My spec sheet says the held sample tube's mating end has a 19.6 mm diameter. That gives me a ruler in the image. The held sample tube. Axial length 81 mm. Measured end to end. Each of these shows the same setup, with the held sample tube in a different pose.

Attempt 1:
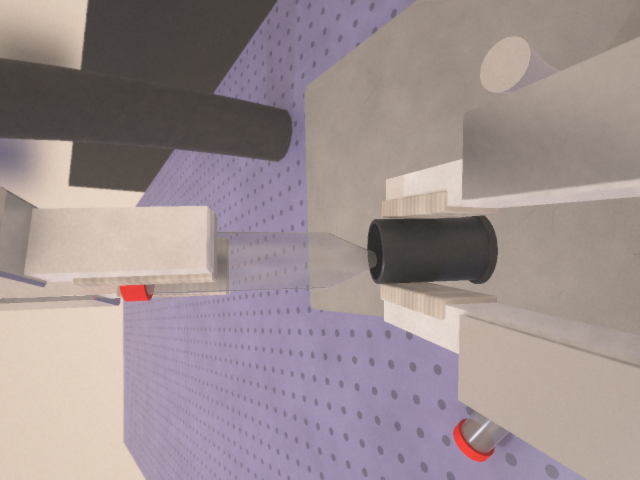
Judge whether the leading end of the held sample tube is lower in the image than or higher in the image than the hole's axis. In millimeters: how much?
2.8 mm lower
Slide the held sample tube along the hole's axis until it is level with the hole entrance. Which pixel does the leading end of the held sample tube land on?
[375, 259]

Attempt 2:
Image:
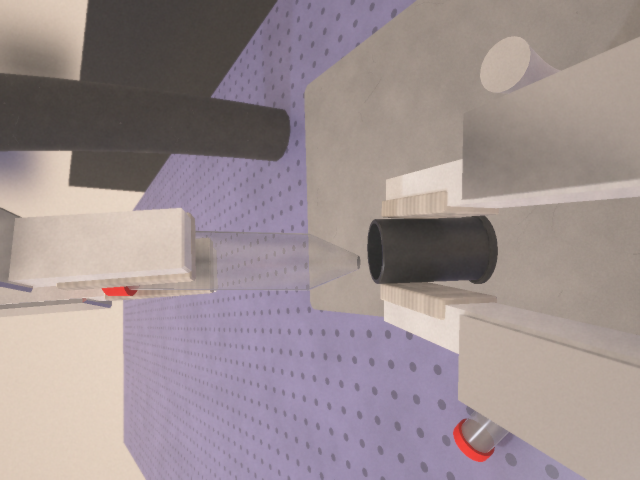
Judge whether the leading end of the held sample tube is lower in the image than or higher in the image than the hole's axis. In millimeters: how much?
3.7 mm lower
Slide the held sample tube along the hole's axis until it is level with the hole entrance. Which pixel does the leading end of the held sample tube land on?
[377, 261]

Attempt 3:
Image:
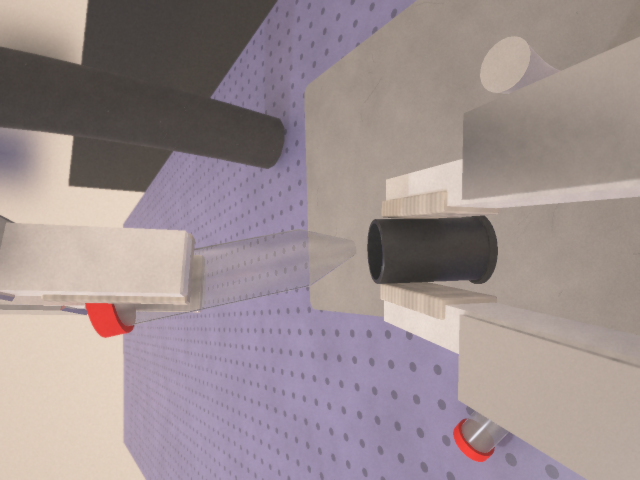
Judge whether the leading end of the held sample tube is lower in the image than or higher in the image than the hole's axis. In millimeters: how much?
1.7 mm higher
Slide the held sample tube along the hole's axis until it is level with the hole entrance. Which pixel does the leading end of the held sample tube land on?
[379, 246]

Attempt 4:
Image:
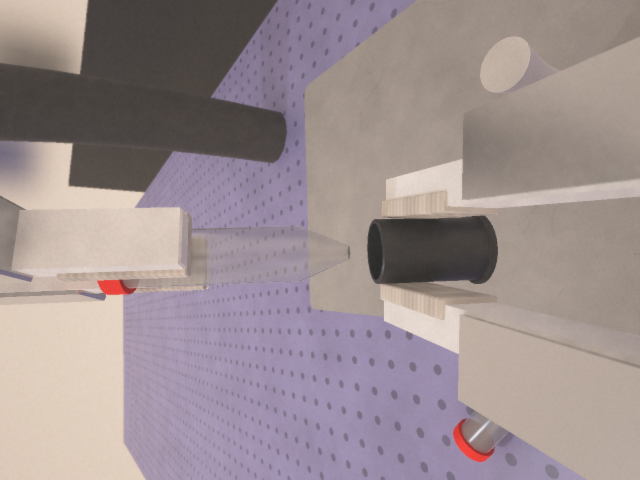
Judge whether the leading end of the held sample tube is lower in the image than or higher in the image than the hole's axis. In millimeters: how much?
0.0 mm
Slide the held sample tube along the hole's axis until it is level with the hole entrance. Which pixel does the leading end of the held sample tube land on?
[374, 251]
